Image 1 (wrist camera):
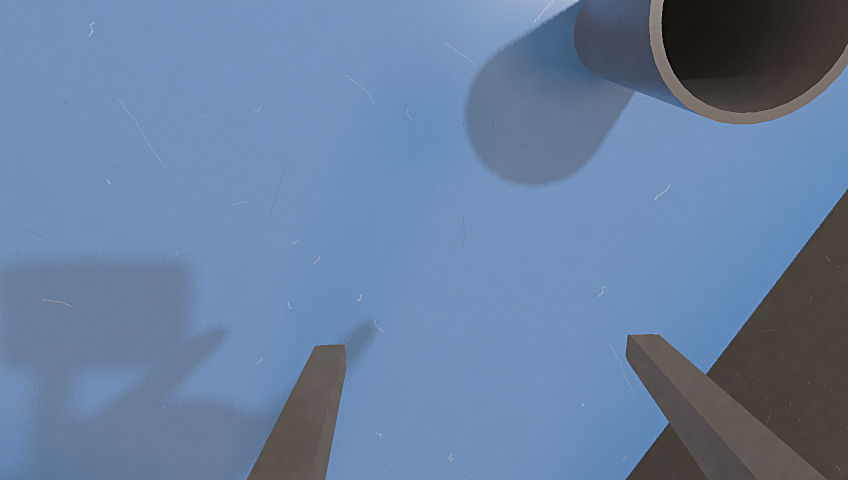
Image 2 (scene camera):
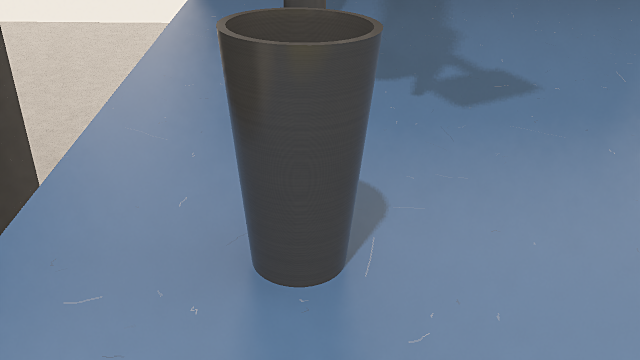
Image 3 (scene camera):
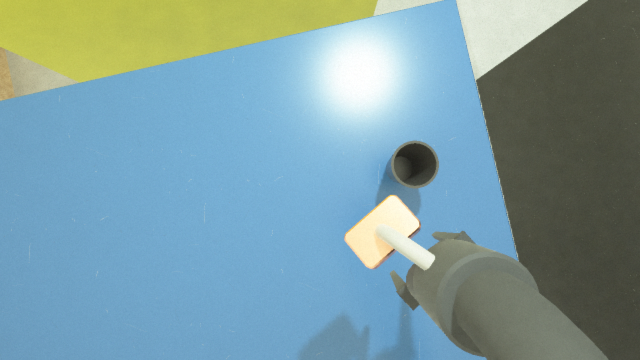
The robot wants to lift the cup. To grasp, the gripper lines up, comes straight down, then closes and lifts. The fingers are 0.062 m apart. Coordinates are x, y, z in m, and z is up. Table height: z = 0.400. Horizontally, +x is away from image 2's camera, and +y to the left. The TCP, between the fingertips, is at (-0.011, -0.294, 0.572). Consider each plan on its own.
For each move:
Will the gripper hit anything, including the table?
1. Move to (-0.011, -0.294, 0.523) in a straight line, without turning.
No
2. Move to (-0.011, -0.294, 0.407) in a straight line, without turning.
No
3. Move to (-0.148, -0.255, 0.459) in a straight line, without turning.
Yes
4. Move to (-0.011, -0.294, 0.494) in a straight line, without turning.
No
